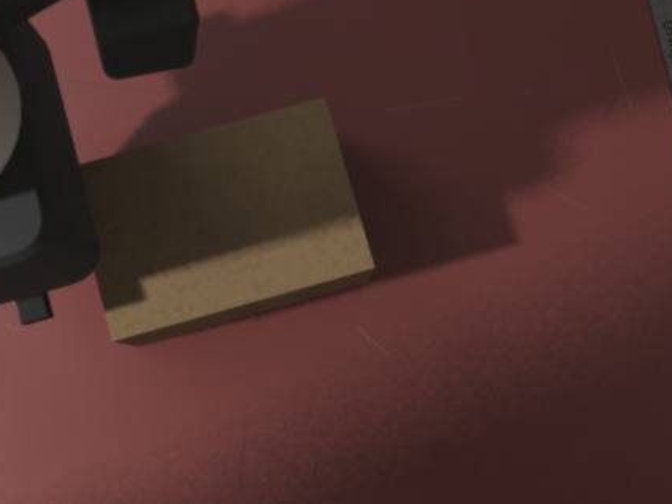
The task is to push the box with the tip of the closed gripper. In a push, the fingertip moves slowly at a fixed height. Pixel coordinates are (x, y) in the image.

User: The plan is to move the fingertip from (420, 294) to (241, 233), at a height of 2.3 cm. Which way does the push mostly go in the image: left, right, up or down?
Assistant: left

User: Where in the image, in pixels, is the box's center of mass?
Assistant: (226, 228)

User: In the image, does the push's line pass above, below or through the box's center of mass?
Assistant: Through it

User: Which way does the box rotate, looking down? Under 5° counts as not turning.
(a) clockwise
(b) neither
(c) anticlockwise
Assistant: b
